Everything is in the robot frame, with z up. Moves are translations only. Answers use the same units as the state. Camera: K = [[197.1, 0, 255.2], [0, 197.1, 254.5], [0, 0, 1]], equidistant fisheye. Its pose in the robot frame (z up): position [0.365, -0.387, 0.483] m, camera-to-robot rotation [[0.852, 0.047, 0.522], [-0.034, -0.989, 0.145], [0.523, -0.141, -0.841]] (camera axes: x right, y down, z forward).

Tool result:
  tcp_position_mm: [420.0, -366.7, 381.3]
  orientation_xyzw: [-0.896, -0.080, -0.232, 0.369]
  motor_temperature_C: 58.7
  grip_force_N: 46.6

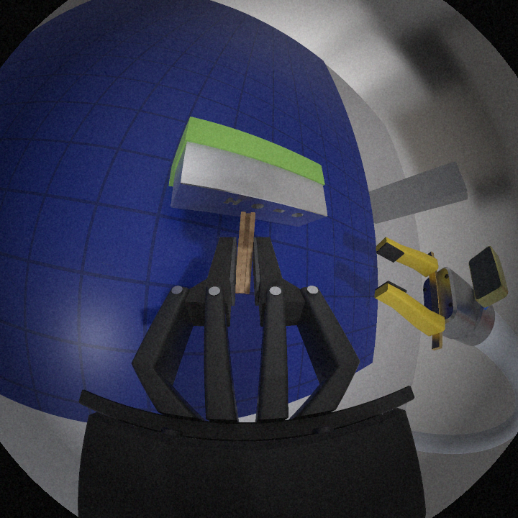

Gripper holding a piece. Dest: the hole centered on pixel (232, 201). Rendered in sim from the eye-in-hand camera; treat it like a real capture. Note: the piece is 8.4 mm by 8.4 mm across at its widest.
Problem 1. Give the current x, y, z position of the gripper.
[420.0, -366.7, 381.3]
